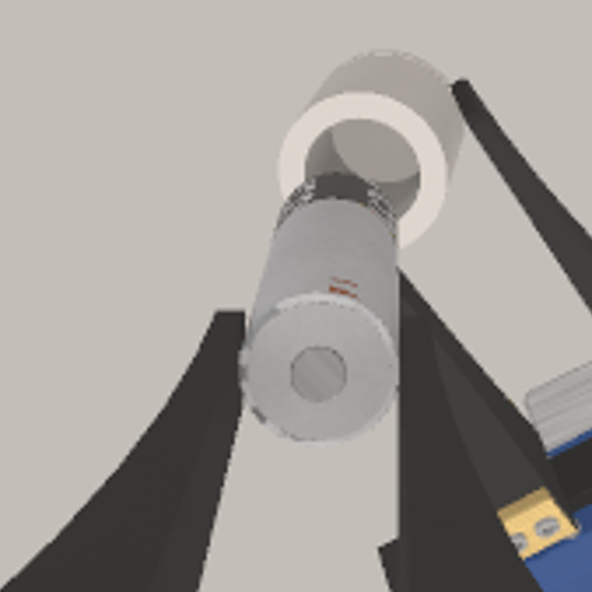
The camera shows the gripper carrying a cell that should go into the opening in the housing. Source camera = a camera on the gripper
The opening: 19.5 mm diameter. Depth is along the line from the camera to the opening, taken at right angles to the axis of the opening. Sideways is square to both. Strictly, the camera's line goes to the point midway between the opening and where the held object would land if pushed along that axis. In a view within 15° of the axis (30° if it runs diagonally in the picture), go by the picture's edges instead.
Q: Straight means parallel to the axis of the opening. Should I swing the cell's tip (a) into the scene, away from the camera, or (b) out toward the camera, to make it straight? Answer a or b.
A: b
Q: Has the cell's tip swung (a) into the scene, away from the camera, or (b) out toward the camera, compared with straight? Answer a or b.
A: a
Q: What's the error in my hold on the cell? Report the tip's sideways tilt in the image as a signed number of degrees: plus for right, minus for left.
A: -5°
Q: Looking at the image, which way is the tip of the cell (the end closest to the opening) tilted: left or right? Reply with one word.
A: left
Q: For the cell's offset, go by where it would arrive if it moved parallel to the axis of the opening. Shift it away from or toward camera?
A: Toward
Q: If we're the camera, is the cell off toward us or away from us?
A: away from us
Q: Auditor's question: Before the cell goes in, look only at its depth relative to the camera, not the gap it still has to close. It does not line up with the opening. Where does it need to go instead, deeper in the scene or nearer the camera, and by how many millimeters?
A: Nearer the camera, 1.8 mm
